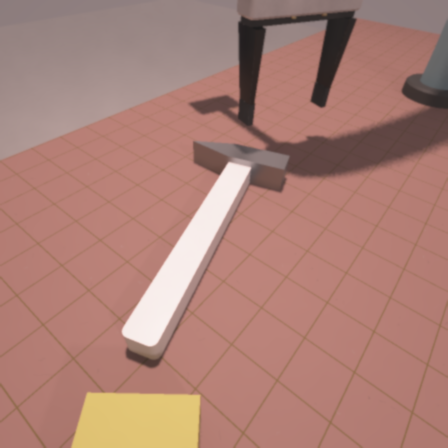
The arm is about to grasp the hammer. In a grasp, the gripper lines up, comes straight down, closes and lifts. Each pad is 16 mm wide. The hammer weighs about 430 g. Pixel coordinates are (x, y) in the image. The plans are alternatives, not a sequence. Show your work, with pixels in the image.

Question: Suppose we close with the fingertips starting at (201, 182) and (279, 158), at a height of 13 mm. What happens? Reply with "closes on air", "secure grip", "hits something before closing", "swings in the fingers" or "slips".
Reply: Way in: clear.
The fingers overlap it by 12 mm from their tips.
Width at the pads: 70 mm
Once gripped, the pads press on it about 15° from head-on.
Weight: about 430 g
Center of mass: (242, 170), 6 mm horizontally from the middle of where it's gripped
The pads can hold that.
Answer: secure grip

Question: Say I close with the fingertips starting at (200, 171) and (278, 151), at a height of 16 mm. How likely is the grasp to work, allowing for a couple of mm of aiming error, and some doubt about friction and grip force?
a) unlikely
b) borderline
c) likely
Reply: Way in: clear.
The fingers overlap it by 9 mm from their tips.
Width at the pads: 44 mm
Once gripped, the pads press on it about 15° from head-on.
Weight: about 430 g
Center of mass: (242, 170), 11 mm horizontally from the middle of where it's gripped
The pads can hold that.
Answer: c

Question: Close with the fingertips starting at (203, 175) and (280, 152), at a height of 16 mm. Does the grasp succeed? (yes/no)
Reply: Way in: clear.
The fingers overlap it by 9 mm from their tips.
Width at the pads: 61 mm
Once gripped, the pads press on it about 15° from head-on.
Weight: about 430 g
Center of mass: (242, 170), 8 mm horizontally from the middle of where it's gripped
The pads can hold that.
Answer: yes
